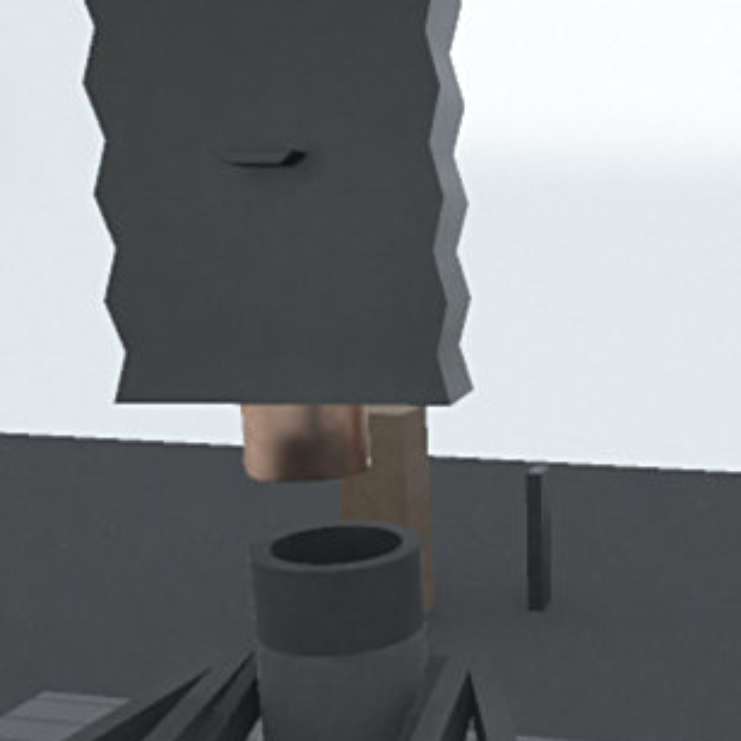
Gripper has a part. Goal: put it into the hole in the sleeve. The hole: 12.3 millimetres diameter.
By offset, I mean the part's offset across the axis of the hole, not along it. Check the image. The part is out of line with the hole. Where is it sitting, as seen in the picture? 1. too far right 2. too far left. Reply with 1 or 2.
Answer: 2
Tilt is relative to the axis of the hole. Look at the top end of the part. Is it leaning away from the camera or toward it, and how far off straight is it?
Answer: Away from the camera, 3 degrees
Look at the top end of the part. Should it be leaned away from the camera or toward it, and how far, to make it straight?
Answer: Toward the camera, 3 degrees
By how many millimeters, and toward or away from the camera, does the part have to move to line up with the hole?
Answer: 2 mm toward the camera.
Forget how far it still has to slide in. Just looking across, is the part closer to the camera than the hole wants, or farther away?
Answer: farther away
